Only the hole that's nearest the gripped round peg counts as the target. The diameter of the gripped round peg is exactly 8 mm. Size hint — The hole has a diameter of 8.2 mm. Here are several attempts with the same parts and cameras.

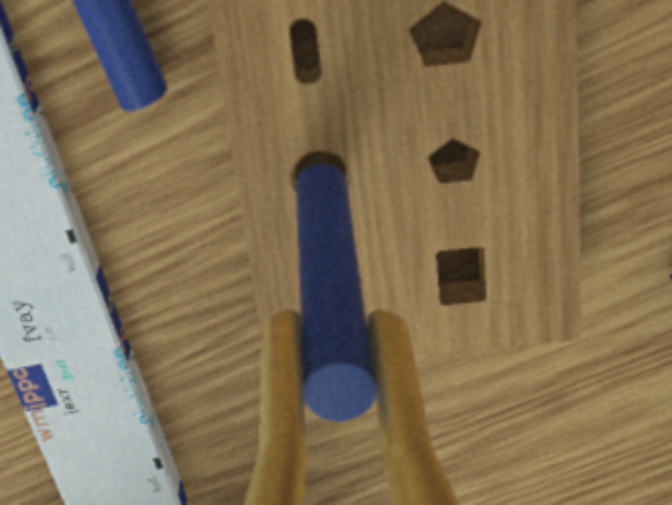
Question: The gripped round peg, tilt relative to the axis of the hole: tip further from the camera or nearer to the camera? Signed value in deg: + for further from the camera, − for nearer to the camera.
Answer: 0
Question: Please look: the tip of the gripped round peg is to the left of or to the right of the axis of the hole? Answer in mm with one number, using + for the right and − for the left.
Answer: 0.0
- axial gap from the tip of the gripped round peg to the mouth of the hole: 2.7 mm

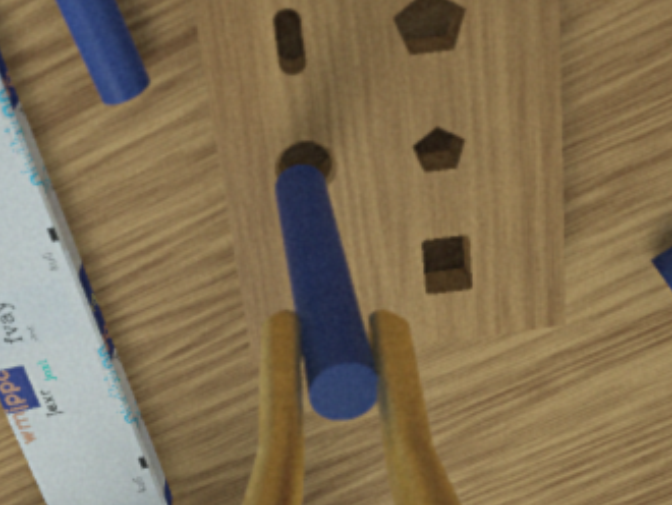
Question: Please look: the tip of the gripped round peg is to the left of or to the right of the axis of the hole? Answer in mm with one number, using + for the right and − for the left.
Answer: -1.2
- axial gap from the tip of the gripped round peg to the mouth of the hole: 2.5 mm
